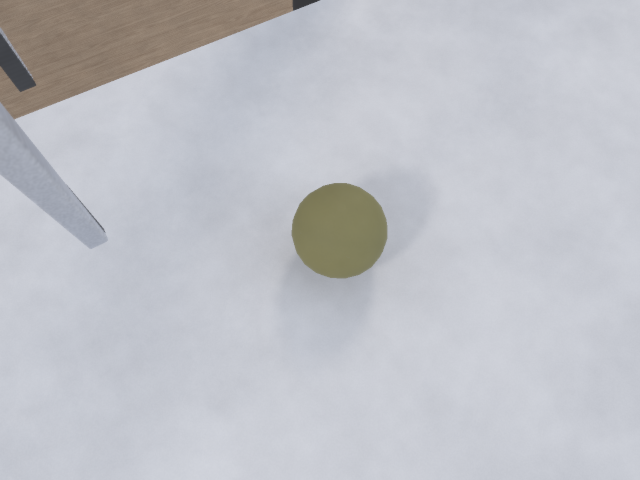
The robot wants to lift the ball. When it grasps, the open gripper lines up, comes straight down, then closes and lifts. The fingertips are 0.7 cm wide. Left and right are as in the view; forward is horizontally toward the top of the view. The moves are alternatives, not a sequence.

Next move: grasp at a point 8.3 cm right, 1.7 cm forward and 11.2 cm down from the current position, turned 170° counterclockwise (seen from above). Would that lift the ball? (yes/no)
no

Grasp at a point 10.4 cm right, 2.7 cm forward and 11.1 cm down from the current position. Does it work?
Yes.

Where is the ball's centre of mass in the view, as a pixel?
(339, 230)

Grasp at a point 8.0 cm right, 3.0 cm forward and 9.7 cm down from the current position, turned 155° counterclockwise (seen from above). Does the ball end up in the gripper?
No.

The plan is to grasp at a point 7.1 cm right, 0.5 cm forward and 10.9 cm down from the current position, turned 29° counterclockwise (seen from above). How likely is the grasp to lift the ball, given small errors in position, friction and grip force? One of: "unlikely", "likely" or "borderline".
unlikely

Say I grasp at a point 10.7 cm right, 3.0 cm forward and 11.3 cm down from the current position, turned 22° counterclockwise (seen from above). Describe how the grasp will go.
It's held firmly, and lifts cleanly.

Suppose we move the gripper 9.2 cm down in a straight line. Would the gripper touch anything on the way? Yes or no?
No

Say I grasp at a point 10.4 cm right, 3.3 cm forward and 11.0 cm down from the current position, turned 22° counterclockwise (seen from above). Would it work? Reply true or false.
true

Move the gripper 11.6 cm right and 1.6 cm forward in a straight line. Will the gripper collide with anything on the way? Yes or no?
No
